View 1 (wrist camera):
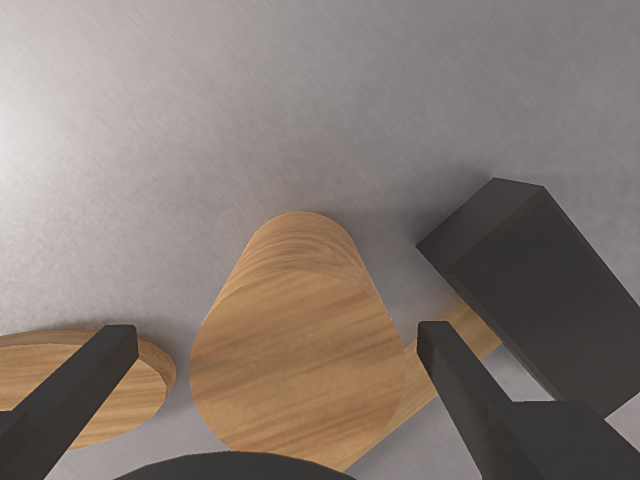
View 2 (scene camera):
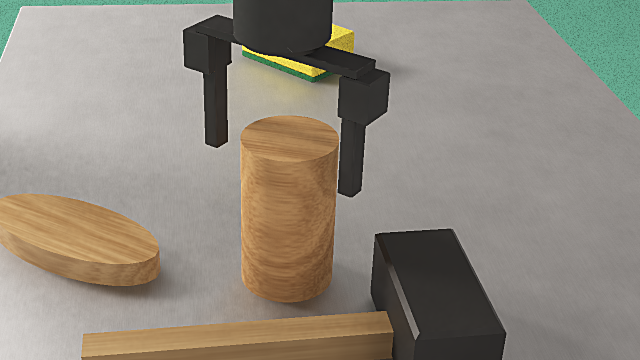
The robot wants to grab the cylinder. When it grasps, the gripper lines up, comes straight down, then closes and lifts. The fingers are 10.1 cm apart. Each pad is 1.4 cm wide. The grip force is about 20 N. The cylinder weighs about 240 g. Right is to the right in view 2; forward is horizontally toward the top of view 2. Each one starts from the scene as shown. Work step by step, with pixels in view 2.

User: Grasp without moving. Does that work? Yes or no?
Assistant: Open fingertips: (223, 144) and (342, 188)
Their height above the table: 9.0 cm
Way in: clear.
The fingers overlap it by 2.5 cm from their tips.
Width at the pads: 6.6 cm
Once gripped, the pads press on it head-on.
Weight: about 240 g
Center of mass: (288, 208), 0.1 cm horizontally from the middle of where it's gripped
The pads can hold that.
Answer: Yes

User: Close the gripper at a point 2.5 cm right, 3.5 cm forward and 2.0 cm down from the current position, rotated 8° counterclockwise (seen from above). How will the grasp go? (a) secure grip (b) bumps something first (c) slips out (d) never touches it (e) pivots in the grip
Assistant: Open fingertips: (255, 151) and (379, 184)
Their height above the table: 6.9 cm
Way in: clear.
Between the pads: nothing. They close 0.3 cm to the side of it.
Answer: d

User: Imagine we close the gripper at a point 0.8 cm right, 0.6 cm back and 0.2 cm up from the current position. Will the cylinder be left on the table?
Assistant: Open fingertips: (233, 146) and (354, 190)
Their height above the table: 9.1 cm
Way in: clear.
The fingers overlap it by 2.3 cm from their tips.
Width at the pads: 6.6 cm
Once gripped, the pads press on it head-on.
Weight: about 240 g
Center of mass: (288, 208), 0.1 cm horizontally from the middle of where it's gripped
The pads can hold that.
Answer: No

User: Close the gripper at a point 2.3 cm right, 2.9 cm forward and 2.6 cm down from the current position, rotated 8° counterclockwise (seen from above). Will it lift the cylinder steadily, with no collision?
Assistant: Open fingertips: (252, 161) and (376, 195)
Their height above the table: 6.3 cm
Way in: clear.
The fingers overlap it by 5.1 cm from their tips.
They only catch its edge, so the first finger pushes it aside.
Answer: No.

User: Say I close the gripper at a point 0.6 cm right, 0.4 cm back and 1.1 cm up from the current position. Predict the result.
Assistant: Open fingertips: (231, 134) and (352, 178)
Their height above the table: 10.0 cm
Way in: clear.
The fingers overlap it by 1.4 cm from their tips.
Width at the pads: 6.6 cm
Once gripped, the pads press on it head-on.
Weight: about 240 g
Center of mass: (288, 208), 0.2 cm horizontally from the middle of where it's gripped
The pads can hold that.
Answer: It's held firmly, and lifts cleanly.

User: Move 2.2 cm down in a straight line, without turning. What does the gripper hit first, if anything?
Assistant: Path of the gripper's tip: (280, 165) to (280, 192)
Height above the table: 9.0 cm to 6.8 cm
Nothing is in the way.
Answer: Nothing
